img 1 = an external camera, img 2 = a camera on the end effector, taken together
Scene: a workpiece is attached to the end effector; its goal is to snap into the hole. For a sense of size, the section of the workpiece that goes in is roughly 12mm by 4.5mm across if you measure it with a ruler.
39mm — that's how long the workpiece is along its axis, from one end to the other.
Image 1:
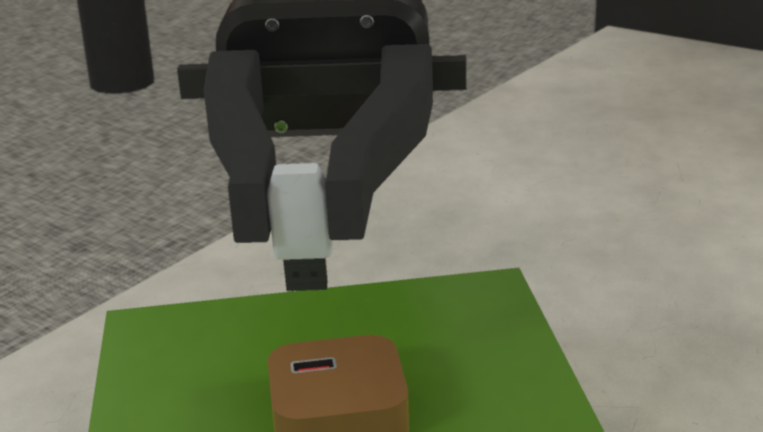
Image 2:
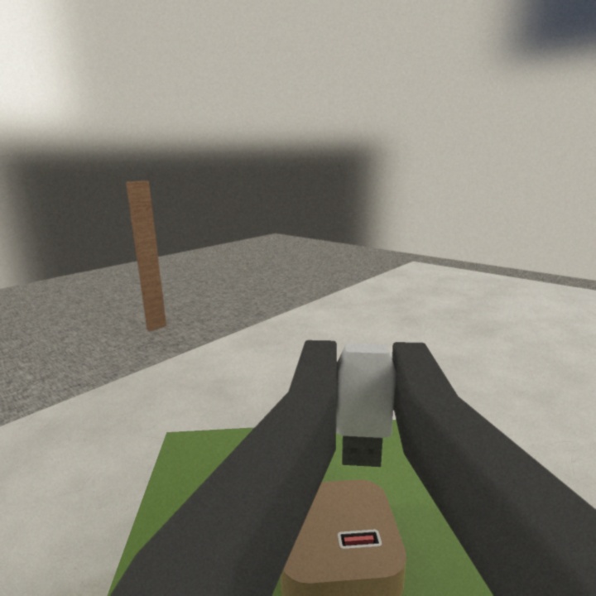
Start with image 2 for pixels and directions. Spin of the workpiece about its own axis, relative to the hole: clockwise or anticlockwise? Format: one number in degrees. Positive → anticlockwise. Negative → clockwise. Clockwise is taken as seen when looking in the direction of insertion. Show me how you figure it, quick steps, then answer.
Across its bottom, its midline runs from (341, 460) to (380, 462)
Matched to the hole, that would run from (342, 462) to (379, 460)
So it's rolled about 9° clockwise
=> -9

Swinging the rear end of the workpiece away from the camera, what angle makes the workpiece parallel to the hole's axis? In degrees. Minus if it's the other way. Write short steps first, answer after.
Bottom at (361, 461)
30 mm back along its center line: (365, 375)
If it were straight, that would be at (364, 377)
The difference has a component of 1.9 px further from the camera
At about 1.68 px/mm, that's 1.9 / 1.68 = 1.1 mm
Its rear end leans asin(1.1 / 30) = 2° that way, so its bottom points nearer to the camera
=> -2

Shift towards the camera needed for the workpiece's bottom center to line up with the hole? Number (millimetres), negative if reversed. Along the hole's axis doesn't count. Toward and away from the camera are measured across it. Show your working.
Image 2: bottom at (361, 461), hole at (359, 538)
Image 1: bottom at (307, 286), hole at (313, 365)
Let g be the gap along the axis, d the offset away from image 2's camera, and s the offset to the right in image 2
s ≈ -0.5 mm
In image 2 it looks 21.1 mm out along the axis: 0.67 g + 0.74 d = 21.1
In image 1 it looks 23.0 mm out along the axis: 0.83 g - 0.54 d + 0.11 s = 23.0
Solving: g = 29.2 mm, d = 2.1 mm
=> +2.1
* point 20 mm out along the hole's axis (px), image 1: (308, 309)
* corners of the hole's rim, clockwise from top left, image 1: (293, 363), (332, 358), (333, 367), (294, 371)
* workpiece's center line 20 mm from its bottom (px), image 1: (301, 227)
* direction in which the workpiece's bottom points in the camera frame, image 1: [0.05, 0.88, 0.48]
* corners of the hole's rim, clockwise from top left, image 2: (340, 534), (375, 531), (379, 543), (342, 546)
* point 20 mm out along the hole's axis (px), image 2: (361, 490)
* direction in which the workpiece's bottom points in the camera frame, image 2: [0.00, 0.96, 0.29]
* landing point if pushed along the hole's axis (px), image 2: (358, 533)
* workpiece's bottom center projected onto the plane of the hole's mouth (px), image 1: (313, 369)
